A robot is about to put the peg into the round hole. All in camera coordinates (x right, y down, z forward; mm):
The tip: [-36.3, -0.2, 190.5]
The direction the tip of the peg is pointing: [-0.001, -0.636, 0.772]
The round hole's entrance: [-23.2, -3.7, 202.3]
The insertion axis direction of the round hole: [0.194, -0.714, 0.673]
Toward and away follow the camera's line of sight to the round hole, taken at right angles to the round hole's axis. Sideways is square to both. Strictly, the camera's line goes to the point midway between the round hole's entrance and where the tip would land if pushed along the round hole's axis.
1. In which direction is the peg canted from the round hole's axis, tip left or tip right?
left
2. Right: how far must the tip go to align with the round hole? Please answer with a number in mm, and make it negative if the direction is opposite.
12.2
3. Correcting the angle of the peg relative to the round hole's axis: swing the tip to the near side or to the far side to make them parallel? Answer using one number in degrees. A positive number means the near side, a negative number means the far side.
11
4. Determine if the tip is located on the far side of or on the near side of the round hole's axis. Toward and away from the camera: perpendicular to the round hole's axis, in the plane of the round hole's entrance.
near side
